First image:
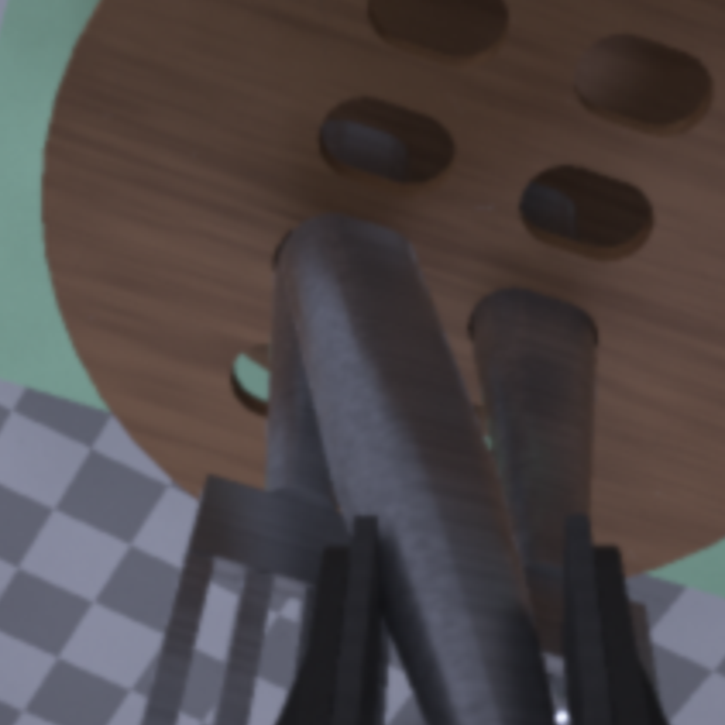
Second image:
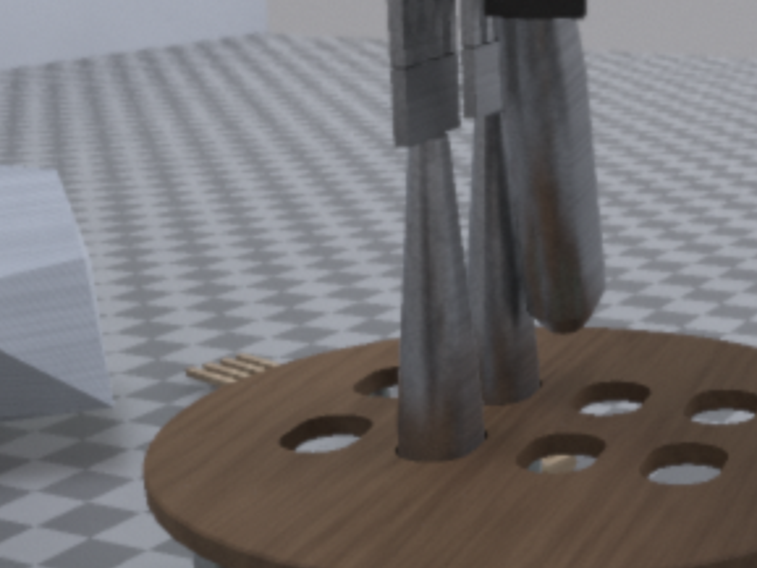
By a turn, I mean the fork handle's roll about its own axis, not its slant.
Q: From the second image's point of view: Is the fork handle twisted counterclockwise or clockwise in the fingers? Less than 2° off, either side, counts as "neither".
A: clockwise
